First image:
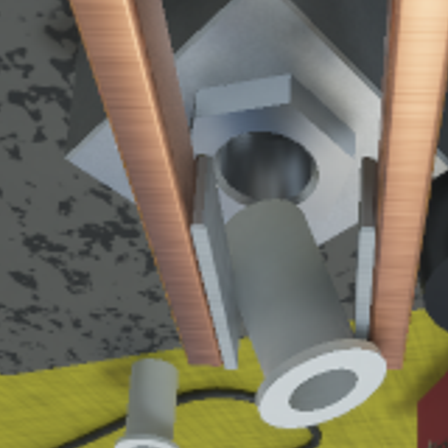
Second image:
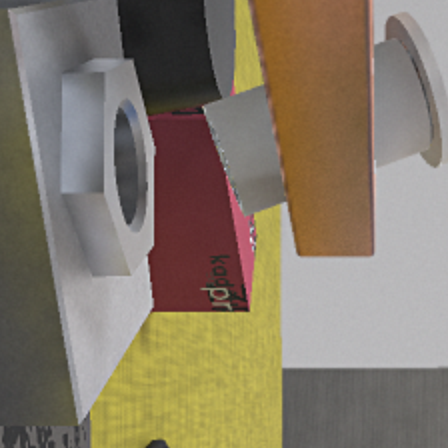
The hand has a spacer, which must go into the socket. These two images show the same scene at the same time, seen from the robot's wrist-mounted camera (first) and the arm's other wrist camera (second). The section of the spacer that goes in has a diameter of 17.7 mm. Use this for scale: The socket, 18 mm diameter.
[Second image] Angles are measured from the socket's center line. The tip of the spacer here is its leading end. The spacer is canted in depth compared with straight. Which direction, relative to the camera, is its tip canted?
Toward the camera

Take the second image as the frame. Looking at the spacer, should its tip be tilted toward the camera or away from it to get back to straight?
away

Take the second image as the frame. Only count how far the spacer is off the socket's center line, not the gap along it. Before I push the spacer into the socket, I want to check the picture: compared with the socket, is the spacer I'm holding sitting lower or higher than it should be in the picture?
higher

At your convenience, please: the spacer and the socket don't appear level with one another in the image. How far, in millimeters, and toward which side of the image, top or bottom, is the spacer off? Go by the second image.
Toward the top, 0.6 mm

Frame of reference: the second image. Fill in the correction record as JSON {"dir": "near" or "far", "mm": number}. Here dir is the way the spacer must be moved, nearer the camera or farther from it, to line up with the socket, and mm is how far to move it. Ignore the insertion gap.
{"dir": "far", "mm": 1.0}

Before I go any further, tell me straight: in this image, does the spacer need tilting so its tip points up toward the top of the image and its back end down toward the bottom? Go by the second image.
Yes

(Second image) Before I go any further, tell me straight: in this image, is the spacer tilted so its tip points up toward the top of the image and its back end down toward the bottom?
No

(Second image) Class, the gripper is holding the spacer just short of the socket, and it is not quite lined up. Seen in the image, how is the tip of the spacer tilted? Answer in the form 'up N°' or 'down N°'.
down 19°
